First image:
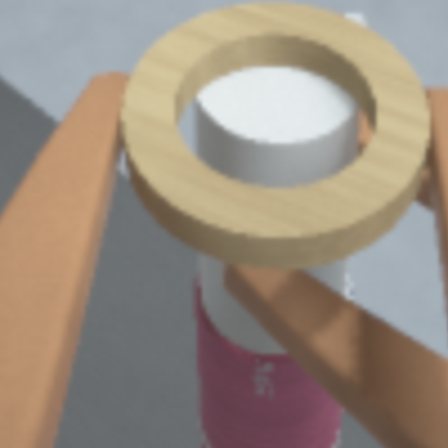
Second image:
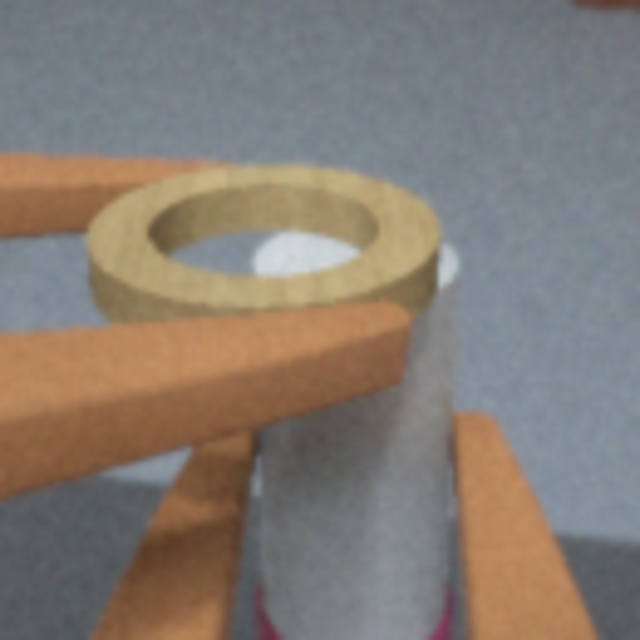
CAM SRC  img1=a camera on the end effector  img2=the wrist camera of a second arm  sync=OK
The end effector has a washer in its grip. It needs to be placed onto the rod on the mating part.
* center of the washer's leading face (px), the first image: [274, 138]
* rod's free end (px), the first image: [278, 75]
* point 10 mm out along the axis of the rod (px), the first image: [279, 22]
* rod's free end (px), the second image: [355, 260]
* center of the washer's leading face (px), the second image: [265, 276]
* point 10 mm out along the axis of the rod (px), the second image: [355, 179]
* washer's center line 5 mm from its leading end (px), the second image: [264, 235]
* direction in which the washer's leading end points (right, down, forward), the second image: [0.00, 0.95, 0.33]
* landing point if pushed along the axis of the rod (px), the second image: [265, 278]
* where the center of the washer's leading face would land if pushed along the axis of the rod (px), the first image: [274, 139]
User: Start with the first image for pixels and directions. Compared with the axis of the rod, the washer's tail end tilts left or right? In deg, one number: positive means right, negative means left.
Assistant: 0
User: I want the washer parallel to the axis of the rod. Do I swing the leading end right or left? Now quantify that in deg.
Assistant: 0°
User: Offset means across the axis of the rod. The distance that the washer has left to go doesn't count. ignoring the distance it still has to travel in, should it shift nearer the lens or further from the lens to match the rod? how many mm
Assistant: further from the lens, 11.3 mm
